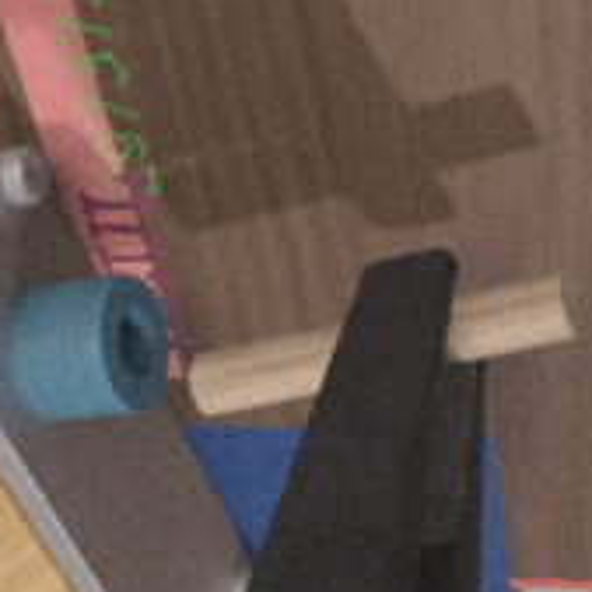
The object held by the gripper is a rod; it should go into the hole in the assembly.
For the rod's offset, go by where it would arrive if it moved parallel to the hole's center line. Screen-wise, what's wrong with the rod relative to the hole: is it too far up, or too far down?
It's too far down on the screen.
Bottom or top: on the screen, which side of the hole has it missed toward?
bottom
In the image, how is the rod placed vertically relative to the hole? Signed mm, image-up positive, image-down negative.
-5.7 mm
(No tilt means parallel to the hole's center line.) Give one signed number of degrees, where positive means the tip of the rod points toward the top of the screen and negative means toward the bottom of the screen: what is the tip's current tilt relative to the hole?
-6.1
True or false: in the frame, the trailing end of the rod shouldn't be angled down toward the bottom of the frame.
False
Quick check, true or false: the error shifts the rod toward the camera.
False
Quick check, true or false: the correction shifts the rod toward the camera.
True
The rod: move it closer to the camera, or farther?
Closer
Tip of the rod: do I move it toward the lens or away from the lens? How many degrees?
Toward the lens, 5.4°
